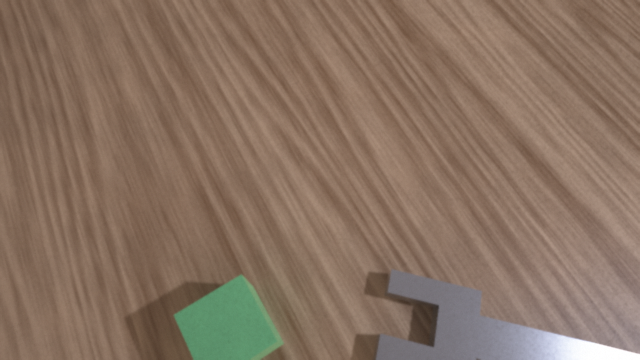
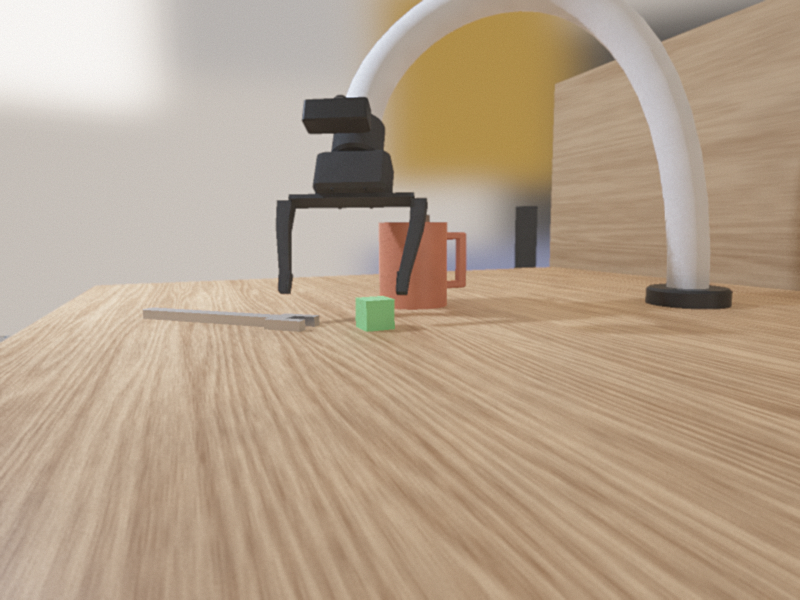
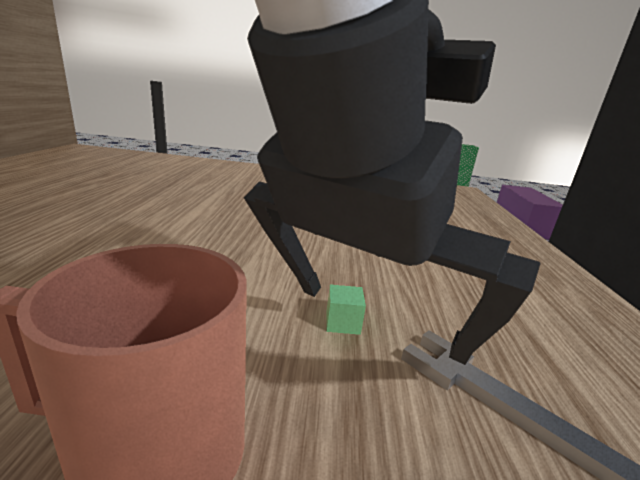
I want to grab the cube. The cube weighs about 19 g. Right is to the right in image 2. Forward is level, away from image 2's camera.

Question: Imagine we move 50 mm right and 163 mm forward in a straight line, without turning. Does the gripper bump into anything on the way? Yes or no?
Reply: Yes
